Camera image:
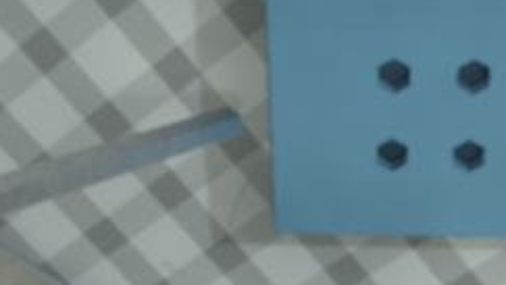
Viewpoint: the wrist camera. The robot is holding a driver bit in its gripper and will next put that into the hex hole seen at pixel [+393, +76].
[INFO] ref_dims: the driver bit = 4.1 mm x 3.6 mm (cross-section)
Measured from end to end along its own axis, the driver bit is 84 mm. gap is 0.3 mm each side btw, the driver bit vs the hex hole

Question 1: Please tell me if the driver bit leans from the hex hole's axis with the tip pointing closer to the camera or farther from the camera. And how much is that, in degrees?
Farther, 2°
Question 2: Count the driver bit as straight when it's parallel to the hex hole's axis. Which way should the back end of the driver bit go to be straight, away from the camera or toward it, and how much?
Away from the camera, 2 degrees.
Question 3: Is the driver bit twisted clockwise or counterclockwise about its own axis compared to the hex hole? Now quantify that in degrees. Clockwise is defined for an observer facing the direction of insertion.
0°
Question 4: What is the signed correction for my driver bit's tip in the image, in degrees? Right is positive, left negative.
-26°
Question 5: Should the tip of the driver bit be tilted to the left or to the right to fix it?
The tip should be tilted to the left.
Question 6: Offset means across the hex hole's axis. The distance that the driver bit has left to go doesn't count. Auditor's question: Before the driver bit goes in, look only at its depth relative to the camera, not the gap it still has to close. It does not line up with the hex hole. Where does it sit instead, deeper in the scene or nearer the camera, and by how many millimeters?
Deeper in the scene, 9.3 mm
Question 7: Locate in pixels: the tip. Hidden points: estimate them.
(230, 121)
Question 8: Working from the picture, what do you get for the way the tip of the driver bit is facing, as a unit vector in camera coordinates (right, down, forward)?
[0.49, -0.32, 0.81]
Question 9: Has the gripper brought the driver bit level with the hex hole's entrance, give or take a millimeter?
No
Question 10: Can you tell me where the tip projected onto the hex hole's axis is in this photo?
(393, 87)
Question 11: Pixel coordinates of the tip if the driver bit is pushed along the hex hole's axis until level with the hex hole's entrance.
(235, 109)
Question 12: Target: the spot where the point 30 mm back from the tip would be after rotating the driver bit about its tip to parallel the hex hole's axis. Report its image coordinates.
(186, 226)
